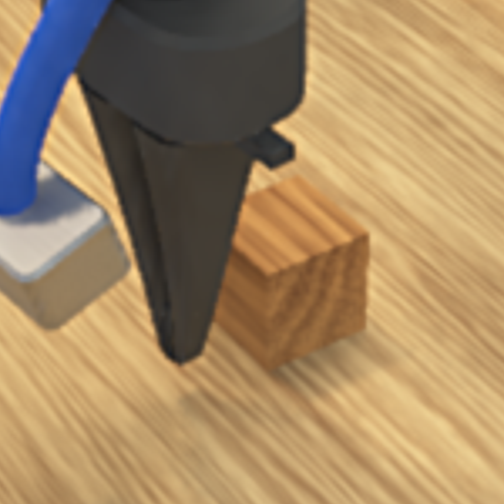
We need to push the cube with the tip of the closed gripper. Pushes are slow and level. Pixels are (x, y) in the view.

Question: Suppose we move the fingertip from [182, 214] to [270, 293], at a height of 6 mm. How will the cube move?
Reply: It slides along with almost no turn.
